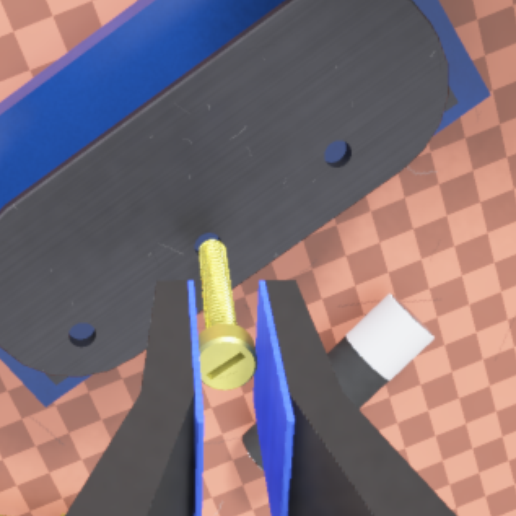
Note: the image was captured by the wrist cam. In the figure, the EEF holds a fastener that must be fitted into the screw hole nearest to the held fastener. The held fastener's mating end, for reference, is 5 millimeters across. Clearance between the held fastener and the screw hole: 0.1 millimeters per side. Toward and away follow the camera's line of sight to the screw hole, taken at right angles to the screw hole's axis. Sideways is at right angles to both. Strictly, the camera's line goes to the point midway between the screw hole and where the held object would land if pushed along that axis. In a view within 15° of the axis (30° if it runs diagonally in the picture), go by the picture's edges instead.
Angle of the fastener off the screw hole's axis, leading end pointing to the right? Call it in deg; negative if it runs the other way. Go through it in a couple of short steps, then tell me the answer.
Leading end at (212, 251)
30 mm back along its center line: (223, 344)
If it were straight, that would be at (253, 330)
The difference has a component of 32.9 px to the left
At about 6.55 px/mm, that's 32.9 / 6.55 = 5.0 mm
Its rear end leans asin(5.0 / 30) = 10° that way, so its leading end points to the right
Answer: +10
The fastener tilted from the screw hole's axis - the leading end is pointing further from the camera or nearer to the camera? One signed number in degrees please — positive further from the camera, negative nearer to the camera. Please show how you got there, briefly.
Leading end at (212, 251)
30 mm back along its center line: (223, 344)
If it were straight, that would be at (253, 330)
The difference has a component of 0.2 px further from the camera
At about 5.62 px/mm, that's 0.2 / 5.62 = 0.0 mm
Its rear end leans asin(0.0 / 30) = 0° that way
Answer: 0
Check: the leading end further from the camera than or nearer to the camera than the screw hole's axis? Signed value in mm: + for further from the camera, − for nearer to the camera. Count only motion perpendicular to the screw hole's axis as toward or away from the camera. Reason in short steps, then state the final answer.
Leading end at (212, 251), screw hole at (208, 245)
Gap along the axis ≈ 4.1 mm
Pushed straight in, it lands at (207, 242)
Its miss has a component of 3.7 px nearer to the camera
Scale that way ≈ 4.81 px/mm
Offset = 3.7 / 4.81 = 0.8 mm
Answer: -0.8
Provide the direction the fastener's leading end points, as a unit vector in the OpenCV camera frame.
[0.00, -0.42, 0.91]
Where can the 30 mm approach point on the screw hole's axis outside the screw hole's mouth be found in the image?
(247, 322)
